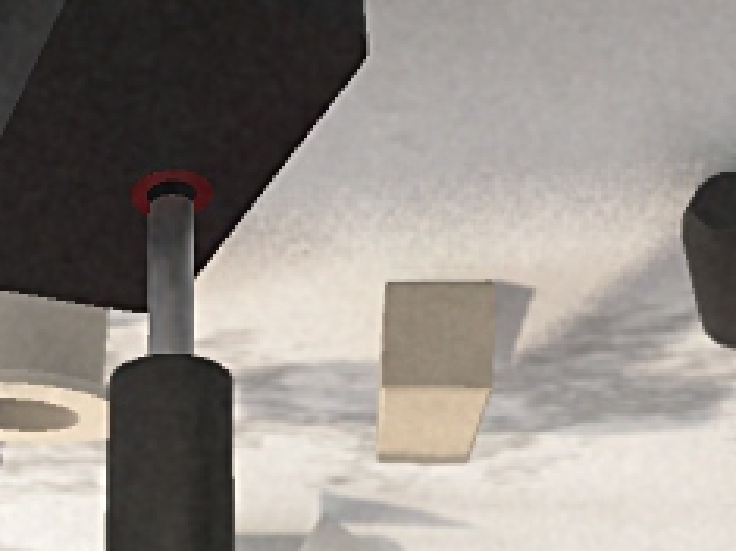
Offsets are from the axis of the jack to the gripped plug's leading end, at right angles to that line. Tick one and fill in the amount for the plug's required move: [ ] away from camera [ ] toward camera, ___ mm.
Toward camera, 0.9 mm
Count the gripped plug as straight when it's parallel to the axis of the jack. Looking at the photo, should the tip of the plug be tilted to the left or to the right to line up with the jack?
To the left.
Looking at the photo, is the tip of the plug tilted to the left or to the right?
To the right.
